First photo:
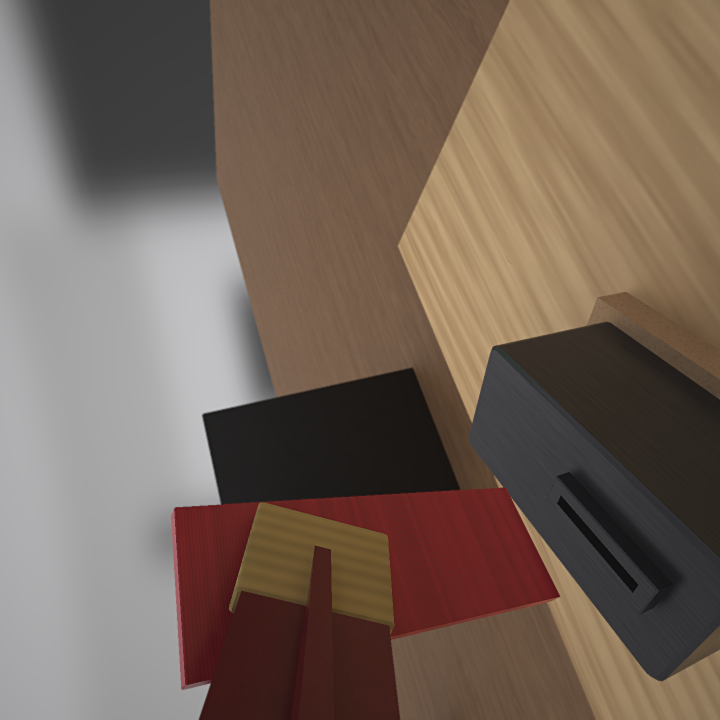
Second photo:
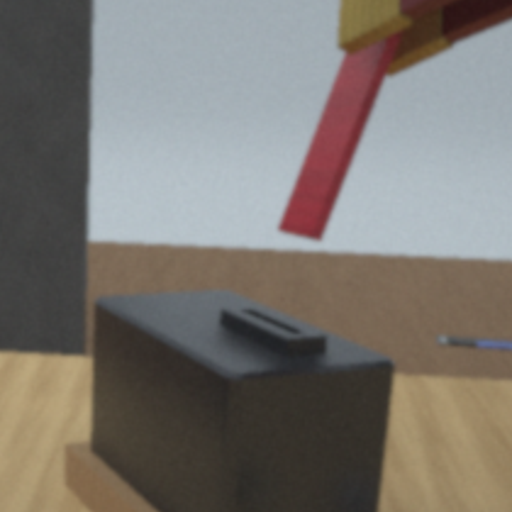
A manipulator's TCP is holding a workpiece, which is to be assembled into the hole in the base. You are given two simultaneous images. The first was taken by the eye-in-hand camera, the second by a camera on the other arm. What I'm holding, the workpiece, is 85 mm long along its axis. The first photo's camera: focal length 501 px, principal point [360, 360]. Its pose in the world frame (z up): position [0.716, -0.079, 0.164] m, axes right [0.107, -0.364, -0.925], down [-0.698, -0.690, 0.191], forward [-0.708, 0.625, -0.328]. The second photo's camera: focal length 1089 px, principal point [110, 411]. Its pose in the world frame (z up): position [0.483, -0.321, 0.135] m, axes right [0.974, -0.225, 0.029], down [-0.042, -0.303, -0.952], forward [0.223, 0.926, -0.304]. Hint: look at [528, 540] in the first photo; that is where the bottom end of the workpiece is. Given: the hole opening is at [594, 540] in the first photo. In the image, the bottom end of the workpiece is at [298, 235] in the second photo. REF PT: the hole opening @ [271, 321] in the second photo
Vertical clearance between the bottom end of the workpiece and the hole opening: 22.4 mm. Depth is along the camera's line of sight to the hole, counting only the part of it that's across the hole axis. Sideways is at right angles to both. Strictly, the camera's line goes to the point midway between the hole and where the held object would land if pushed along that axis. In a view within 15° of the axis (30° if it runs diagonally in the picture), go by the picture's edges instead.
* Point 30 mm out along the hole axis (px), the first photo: [502, 577]
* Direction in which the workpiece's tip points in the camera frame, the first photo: [0.85, 0.09, 0.51]
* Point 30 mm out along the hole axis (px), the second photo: [280, 209]
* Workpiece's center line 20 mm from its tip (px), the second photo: [325, 163]
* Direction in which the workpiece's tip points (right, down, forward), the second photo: [-0.34, 0.93, 0.16]
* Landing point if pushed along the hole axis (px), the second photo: [291, 317]
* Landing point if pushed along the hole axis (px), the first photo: [596, 514]
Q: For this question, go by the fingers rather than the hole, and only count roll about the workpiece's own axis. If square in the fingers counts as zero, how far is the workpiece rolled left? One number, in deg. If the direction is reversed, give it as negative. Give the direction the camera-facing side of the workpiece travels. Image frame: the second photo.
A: 20
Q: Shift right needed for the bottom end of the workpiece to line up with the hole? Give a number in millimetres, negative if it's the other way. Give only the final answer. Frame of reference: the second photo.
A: -5.2
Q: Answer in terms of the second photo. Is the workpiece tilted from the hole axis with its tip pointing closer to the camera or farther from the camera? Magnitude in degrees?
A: 11 deg closer
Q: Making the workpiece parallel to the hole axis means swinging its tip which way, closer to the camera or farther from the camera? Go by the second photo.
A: Farther
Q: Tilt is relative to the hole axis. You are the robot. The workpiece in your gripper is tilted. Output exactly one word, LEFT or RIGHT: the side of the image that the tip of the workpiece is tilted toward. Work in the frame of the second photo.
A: LEFT
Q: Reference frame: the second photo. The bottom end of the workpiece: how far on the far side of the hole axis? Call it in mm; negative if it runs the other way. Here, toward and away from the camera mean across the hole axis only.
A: 6.5
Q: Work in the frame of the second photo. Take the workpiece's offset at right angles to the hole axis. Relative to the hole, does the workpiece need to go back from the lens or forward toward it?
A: Forward toward the lens, 6.5 mm.
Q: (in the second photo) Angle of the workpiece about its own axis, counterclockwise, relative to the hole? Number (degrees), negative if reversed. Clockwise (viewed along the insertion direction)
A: -14
